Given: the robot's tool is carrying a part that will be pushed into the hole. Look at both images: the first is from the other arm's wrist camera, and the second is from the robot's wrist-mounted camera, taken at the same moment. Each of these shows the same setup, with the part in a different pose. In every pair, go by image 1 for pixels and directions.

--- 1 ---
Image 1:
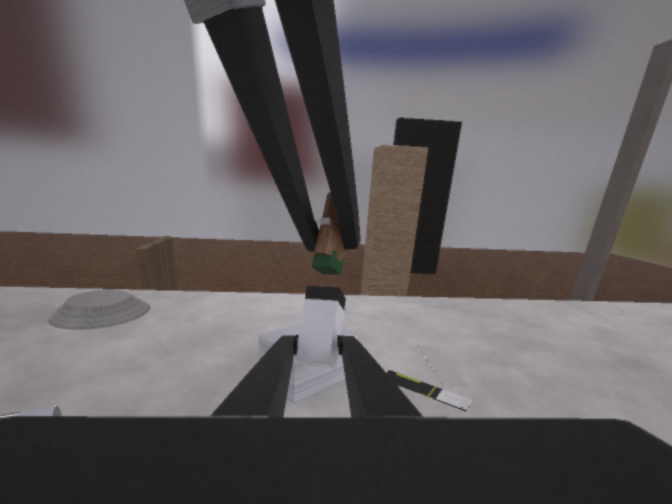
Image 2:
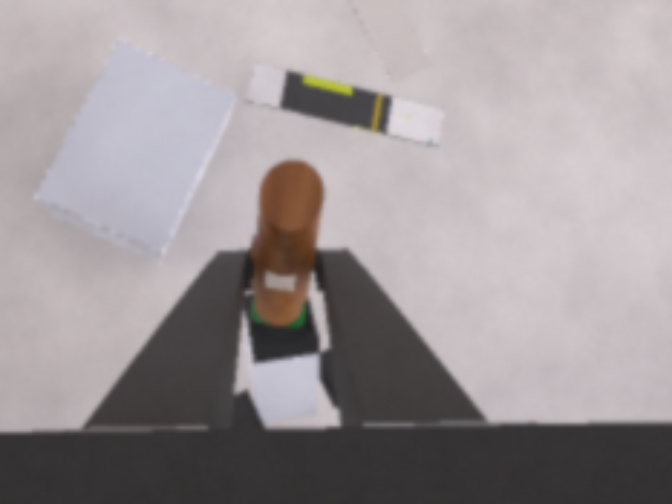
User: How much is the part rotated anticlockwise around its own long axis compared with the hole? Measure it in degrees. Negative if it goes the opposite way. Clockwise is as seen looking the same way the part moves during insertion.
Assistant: -17
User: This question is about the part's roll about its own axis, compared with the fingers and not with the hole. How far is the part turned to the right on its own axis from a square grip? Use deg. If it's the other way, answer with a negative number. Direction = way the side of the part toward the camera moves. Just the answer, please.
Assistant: -7
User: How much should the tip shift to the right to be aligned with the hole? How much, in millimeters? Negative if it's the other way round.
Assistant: 2
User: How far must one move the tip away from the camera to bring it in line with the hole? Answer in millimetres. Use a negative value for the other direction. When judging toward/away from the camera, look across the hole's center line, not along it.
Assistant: 4
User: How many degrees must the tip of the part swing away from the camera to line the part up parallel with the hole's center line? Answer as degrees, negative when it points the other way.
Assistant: -5
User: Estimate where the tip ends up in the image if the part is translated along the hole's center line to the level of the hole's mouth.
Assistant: [323, 289]
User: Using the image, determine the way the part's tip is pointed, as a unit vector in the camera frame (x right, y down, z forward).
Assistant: [-0.19, 0.97, -0.17]
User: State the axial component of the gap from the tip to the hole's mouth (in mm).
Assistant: 11 mm

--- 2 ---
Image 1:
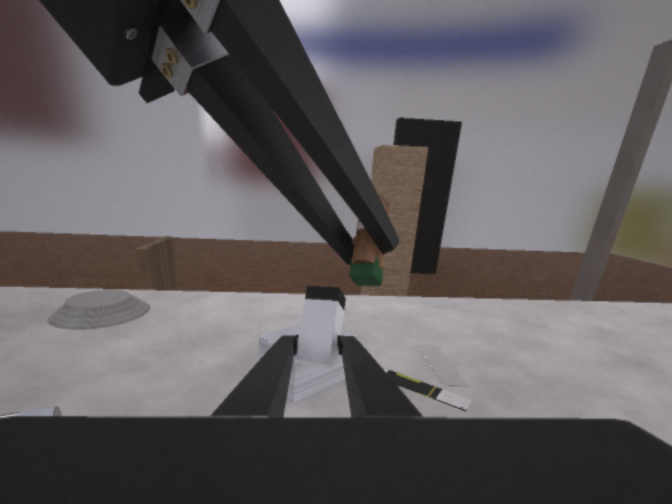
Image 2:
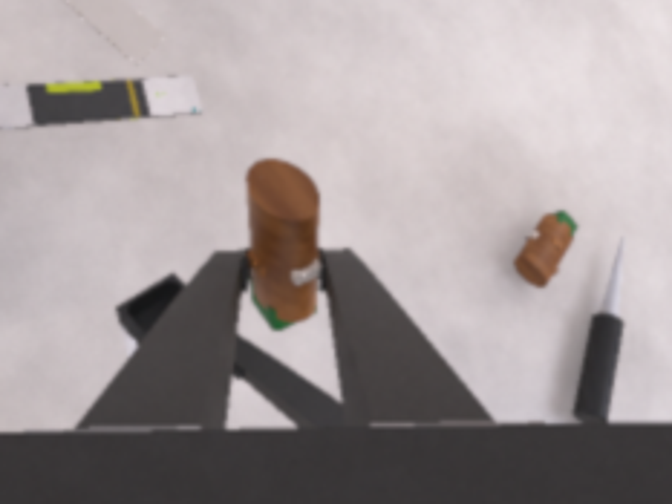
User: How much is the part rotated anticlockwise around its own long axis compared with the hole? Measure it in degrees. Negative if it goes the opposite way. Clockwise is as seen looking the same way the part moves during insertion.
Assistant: -10
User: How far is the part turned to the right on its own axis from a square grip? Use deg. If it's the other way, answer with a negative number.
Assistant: 30
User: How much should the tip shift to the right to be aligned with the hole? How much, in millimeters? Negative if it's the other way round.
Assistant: -18
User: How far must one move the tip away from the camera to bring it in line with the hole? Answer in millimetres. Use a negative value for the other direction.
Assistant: 23
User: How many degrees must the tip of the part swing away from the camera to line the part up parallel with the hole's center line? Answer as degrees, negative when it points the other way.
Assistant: 0
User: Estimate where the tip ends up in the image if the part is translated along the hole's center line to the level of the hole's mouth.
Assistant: [365, 281]
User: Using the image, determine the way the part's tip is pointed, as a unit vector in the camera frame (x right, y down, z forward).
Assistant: [-0.14, 0.96, -0.25]
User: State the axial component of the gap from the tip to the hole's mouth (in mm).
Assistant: 0 mm
